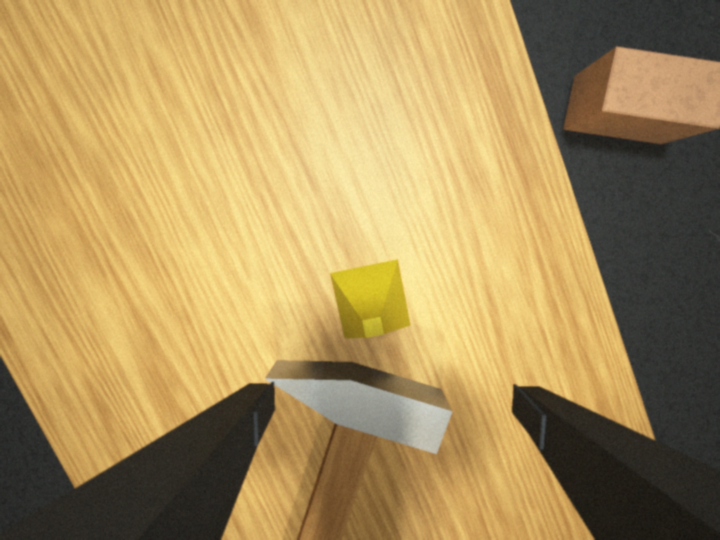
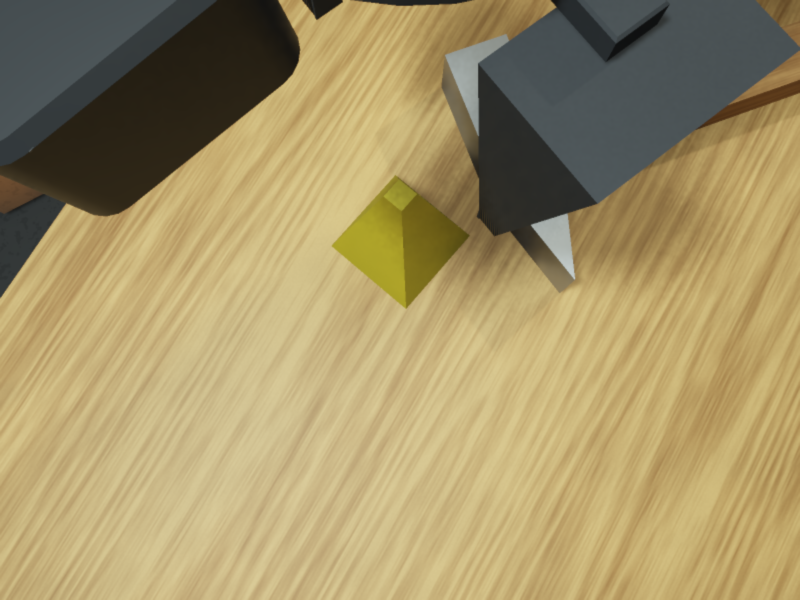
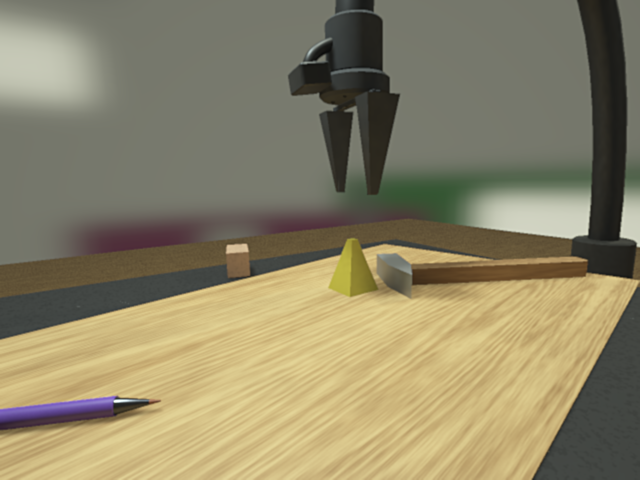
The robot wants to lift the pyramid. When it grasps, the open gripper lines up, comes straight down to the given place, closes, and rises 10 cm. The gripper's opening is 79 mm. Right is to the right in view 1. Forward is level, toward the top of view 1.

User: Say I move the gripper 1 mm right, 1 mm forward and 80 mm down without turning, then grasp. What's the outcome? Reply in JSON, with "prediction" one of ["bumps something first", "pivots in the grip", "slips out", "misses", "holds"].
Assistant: {"prediction": "holds"}
